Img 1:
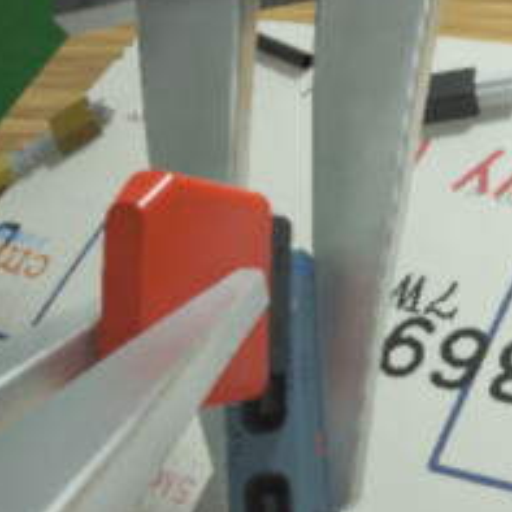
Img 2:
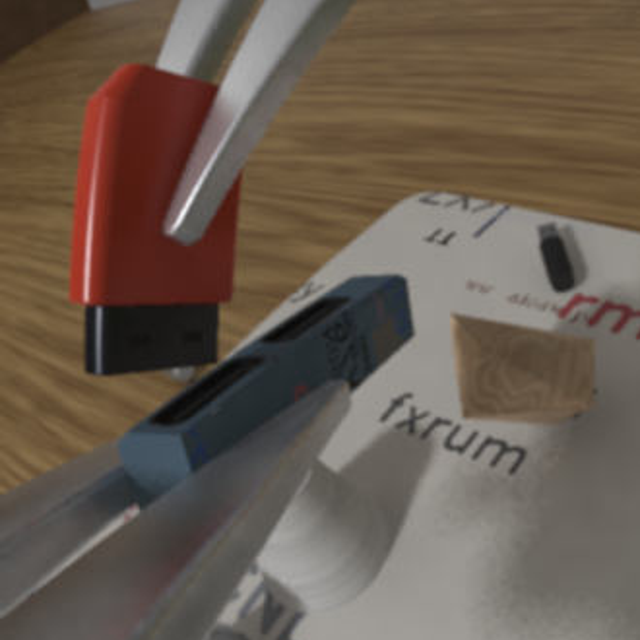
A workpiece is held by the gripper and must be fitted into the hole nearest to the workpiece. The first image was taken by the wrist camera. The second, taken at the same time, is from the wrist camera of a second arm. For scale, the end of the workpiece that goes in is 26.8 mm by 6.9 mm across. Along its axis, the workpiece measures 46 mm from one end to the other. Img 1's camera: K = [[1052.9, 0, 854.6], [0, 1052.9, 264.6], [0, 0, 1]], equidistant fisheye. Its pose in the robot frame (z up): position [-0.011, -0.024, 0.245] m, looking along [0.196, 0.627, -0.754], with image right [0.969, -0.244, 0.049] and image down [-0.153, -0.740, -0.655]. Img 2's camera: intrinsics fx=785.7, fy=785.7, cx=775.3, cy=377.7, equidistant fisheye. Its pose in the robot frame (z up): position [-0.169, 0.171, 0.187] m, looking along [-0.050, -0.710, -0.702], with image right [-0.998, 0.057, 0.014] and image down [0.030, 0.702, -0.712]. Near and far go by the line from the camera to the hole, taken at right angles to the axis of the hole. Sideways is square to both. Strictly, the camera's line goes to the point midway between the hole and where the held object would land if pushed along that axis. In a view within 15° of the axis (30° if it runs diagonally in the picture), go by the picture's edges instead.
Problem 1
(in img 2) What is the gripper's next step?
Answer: Tilt the workpiece's tail end 15° left and 9° to the near side, pivoting on its tip. Twist it 10° counterclockwise, as seen from its tail end. Shift the workpiece 8.7 mm right and 1.9 mm to the far side. Then slide it straight in.
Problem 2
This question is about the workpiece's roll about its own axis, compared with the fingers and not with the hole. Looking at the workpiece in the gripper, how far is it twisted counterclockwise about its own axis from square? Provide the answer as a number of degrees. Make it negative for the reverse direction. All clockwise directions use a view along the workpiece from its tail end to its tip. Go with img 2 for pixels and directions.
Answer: -2
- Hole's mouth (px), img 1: (262, 352)
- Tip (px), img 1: (272, 295)
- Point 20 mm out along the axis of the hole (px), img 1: (213, 318)
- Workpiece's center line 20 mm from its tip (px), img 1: (216, 294)
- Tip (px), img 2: (154, 367)
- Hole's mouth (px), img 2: (209, 388)
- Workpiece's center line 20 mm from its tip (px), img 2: (158, 242)
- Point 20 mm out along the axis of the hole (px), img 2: (184, 273)
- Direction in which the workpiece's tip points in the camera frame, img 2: [-0.08, 0.99, 0.10]
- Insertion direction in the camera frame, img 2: [-0.01, 0.92, 0.39]
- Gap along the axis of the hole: 6.8 mm
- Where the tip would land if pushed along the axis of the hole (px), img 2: (164, 406)
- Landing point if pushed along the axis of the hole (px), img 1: (287, 307)
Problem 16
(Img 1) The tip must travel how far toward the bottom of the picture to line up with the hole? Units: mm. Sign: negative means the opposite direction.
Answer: 8.9
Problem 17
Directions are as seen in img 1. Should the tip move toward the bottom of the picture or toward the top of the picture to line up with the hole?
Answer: Down
